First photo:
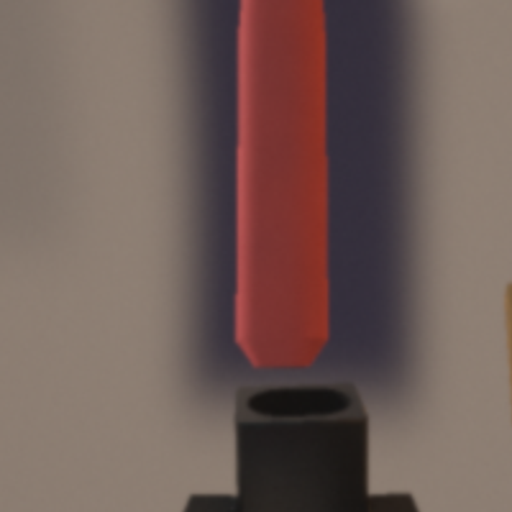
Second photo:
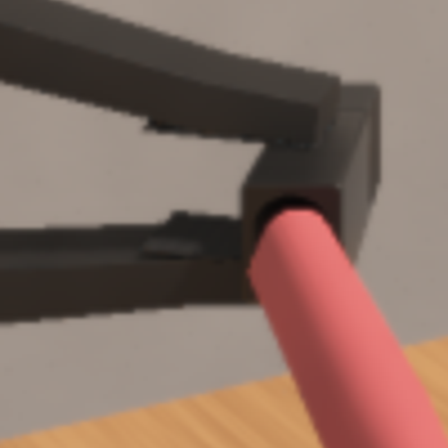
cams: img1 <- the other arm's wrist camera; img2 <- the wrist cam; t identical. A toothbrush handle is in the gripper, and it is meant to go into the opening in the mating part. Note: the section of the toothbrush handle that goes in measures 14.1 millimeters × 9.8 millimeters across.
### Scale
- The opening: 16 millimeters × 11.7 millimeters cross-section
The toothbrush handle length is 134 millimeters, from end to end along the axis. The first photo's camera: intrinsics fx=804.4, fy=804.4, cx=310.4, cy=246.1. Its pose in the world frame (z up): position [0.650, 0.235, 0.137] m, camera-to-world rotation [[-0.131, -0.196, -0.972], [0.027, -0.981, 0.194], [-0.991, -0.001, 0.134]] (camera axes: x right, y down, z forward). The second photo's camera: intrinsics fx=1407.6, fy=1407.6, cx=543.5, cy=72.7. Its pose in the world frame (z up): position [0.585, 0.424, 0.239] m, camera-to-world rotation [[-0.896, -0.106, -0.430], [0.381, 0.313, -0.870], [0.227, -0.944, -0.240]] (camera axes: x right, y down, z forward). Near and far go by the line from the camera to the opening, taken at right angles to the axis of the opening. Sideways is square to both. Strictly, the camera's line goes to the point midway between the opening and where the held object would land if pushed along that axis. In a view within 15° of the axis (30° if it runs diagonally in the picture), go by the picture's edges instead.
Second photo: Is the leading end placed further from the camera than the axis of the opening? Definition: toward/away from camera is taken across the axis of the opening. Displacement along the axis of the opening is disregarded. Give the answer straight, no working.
No
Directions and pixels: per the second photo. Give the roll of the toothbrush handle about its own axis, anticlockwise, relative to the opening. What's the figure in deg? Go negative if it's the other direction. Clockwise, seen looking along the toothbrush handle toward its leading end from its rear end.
-26
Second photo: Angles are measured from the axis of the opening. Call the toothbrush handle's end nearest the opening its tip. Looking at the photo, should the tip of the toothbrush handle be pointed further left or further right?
It should be pointed further right.
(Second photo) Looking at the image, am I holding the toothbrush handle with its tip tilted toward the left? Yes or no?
Yes
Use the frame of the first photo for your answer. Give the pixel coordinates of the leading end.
(281, 366)
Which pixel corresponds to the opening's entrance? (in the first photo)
(299, 401)
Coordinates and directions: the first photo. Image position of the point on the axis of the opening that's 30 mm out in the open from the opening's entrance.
(297, 206)
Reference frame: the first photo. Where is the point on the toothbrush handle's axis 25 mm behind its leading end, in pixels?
(281, 204)
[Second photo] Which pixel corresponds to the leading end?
(284, 244)
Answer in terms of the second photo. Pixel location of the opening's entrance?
(292, 245)
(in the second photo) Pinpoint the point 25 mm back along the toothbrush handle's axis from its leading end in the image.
(322, 319)
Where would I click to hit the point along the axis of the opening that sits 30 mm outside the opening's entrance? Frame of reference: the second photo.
(254, 335)
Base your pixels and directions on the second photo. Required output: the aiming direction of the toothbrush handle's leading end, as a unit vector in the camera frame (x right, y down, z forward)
[-0.36, -0.28, 0.89]
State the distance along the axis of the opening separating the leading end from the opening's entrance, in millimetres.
6
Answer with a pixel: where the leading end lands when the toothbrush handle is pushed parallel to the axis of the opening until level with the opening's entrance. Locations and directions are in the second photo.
(290, 229)
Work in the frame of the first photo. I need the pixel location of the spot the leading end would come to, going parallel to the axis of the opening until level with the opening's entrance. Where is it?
(282, 402)
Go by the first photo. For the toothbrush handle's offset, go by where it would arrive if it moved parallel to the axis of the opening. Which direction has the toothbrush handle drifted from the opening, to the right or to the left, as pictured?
It has drifted to the left.
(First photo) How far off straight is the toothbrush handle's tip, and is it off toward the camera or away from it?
21°, toward the camera
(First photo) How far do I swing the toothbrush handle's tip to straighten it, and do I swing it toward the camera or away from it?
21°, away from the camera
